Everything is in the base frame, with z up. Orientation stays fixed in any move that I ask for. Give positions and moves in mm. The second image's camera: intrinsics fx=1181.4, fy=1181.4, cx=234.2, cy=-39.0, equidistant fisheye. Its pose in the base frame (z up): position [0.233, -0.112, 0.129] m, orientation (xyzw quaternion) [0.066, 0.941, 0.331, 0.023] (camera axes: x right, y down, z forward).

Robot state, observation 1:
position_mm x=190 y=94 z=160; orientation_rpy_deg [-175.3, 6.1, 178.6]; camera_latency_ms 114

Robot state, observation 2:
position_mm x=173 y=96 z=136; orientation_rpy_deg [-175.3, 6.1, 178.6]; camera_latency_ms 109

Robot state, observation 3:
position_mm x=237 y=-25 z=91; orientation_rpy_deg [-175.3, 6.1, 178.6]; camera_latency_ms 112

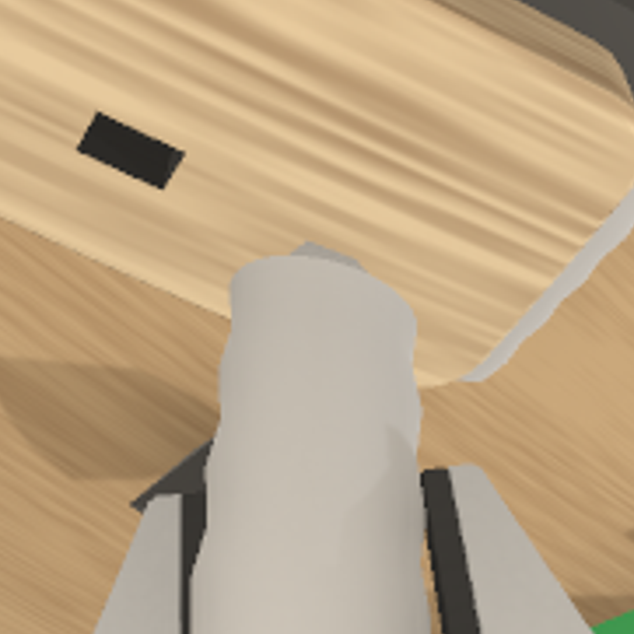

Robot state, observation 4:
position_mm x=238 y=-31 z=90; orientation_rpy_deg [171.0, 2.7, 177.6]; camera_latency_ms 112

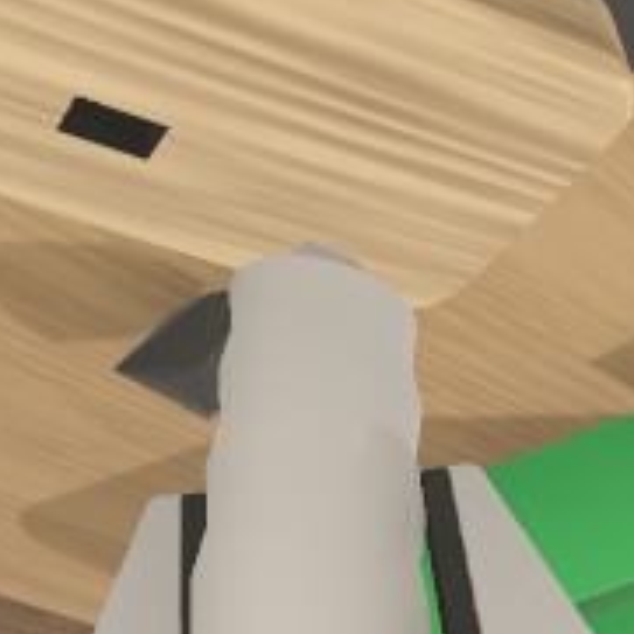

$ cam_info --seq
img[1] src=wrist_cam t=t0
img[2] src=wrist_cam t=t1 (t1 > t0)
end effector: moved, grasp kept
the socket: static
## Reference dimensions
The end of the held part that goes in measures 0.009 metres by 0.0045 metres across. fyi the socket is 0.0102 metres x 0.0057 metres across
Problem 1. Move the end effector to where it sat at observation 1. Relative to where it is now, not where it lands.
x=-48 y=125 z=70

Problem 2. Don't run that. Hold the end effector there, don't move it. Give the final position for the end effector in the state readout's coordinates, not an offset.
x=238 y=-31 z=90
